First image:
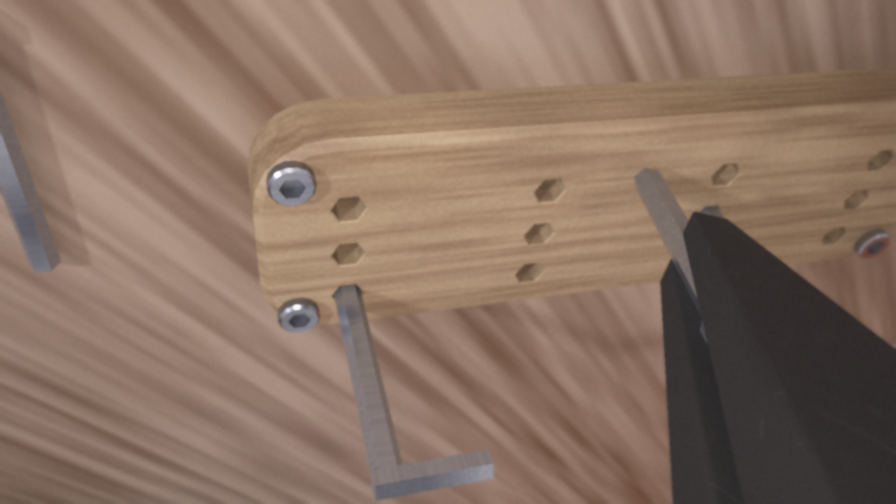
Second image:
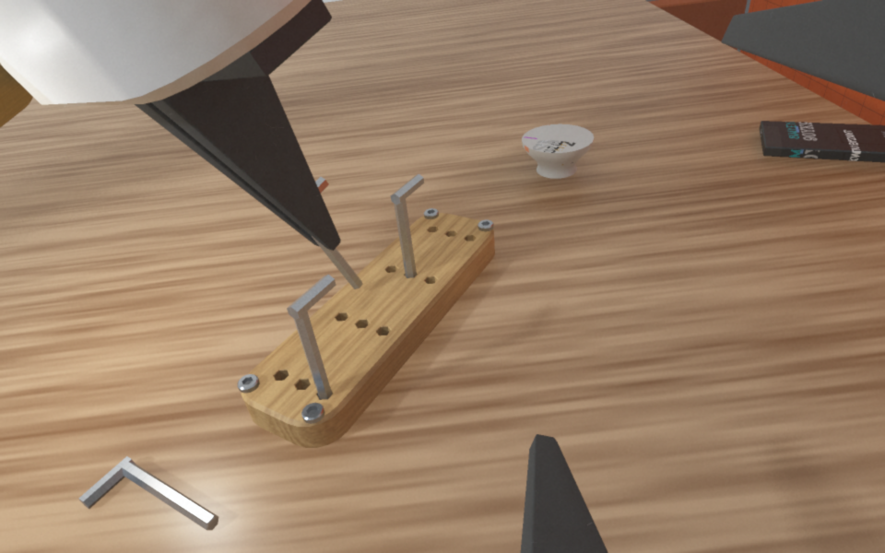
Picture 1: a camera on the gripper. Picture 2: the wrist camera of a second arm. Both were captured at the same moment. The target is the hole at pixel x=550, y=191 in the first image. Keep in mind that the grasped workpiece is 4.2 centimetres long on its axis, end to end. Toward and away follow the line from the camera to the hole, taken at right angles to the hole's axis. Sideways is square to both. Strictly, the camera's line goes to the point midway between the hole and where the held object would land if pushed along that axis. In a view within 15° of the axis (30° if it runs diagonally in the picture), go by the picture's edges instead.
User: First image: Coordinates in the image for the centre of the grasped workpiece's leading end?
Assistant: (647, 179)
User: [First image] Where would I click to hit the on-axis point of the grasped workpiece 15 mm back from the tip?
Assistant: (671, 223)
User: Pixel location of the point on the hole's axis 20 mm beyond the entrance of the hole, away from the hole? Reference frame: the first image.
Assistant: (600, 282)
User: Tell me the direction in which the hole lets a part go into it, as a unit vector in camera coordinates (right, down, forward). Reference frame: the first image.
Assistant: [-0.25, -0.68, 0.68]
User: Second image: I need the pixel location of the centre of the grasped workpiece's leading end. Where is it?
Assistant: (358, 285)
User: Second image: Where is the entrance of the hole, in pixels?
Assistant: (342, 316)
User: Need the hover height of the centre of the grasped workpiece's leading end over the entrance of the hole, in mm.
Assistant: 3
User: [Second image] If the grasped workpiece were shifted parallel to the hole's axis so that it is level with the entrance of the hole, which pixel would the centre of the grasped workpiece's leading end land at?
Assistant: (359, 291)
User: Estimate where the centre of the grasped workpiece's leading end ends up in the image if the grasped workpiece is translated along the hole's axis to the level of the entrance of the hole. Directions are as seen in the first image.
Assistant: (639, 168)
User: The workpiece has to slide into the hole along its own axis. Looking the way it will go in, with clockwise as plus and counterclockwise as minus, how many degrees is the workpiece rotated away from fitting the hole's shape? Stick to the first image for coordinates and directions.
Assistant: +9.6°
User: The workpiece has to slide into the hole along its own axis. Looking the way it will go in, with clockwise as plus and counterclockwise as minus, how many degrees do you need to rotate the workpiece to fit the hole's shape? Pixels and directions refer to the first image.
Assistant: -9.6°
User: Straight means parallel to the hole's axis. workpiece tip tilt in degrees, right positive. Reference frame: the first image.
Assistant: 4.3
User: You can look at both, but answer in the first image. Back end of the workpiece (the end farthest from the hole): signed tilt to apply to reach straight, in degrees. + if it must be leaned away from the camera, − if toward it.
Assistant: 20.5°
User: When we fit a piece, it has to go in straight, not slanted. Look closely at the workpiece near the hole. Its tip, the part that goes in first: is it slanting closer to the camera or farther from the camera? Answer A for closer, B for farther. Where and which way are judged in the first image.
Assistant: B
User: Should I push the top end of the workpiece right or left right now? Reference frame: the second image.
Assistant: Right
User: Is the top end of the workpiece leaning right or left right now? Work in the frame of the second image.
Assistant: Left
